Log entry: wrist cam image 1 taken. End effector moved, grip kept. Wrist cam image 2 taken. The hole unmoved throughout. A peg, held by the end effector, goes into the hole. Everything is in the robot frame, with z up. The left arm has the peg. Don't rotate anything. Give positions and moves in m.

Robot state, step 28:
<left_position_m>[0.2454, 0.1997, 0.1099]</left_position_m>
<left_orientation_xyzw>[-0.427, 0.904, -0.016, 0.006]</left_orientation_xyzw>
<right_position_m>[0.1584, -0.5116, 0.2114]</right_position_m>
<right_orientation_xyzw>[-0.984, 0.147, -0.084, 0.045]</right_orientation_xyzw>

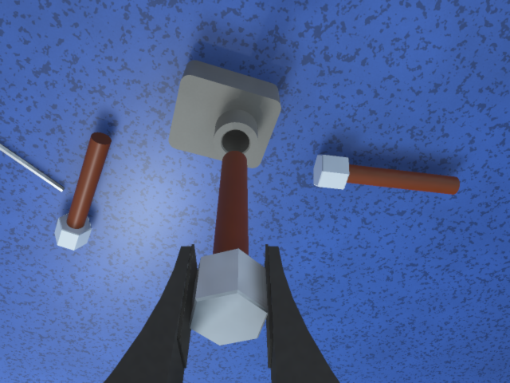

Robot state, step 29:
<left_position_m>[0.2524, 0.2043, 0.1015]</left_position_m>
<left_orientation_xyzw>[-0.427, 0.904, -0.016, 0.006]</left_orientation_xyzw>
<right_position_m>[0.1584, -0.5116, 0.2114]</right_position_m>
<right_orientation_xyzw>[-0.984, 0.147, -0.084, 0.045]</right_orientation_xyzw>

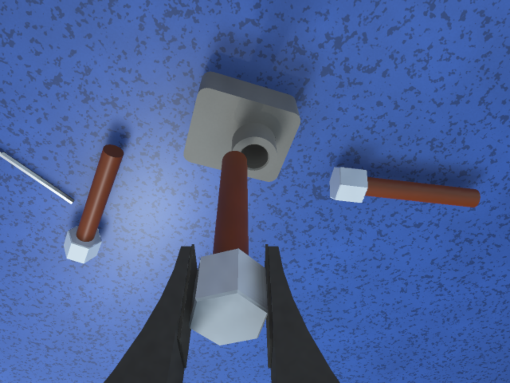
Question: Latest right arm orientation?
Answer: [-0.984, 0.147, -0.084, 0.045]

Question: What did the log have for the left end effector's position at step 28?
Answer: [0.2454, 0.1997, 0.1099]

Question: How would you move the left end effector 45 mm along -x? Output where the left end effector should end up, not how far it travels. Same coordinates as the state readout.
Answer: [0.2074, 0.2043, 0.1015]
